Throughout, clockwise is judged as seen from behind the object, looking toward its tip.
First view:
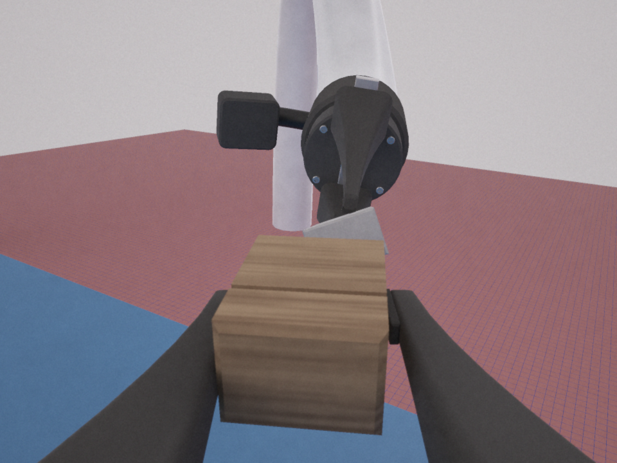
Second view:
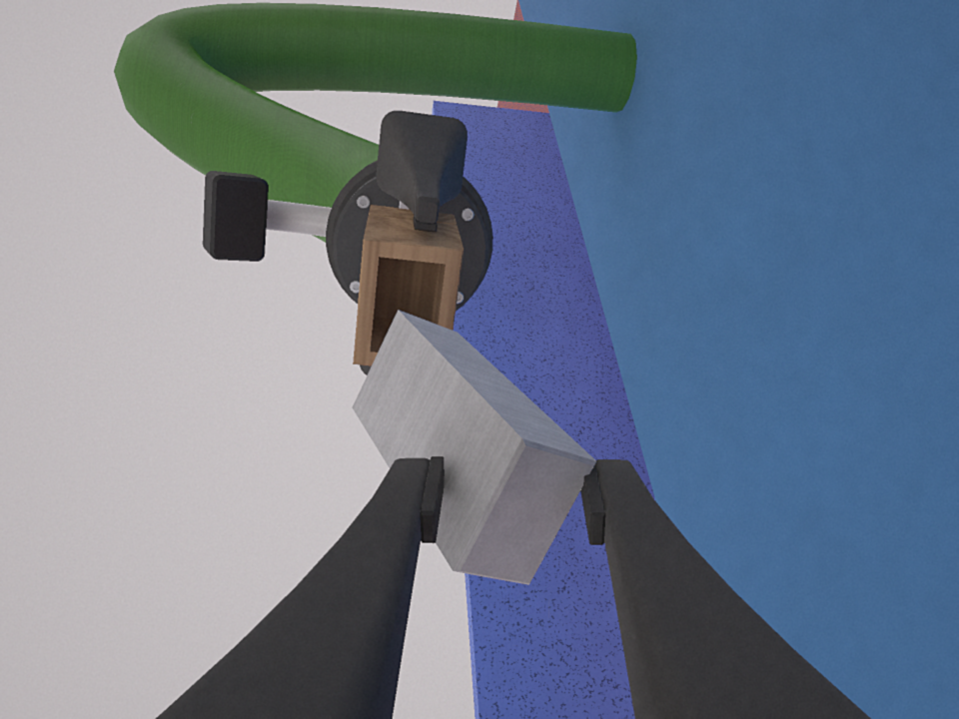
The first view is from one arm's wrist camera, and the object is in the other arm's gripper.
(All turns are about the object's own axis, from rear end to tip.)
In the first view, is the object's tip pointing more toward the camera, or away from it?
Toward

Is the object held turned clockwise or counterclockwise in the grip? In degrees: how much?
Clockwise, 30°

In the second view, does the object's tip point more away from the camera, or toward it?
Away

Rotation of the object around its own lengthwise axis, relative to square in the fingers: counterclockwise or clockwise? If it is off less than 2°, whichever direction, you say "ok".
Clockwise
